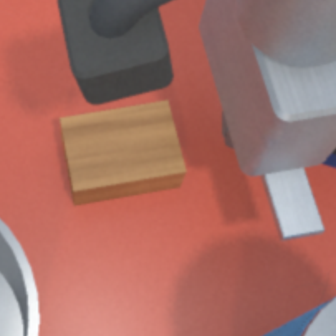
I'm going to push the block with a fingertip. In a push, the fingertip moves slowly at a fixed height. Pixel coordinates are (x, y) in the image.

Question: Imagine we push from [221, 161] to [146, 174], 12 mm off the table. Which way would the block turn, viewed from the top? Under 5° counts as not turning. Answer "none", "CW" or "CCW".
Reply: CW
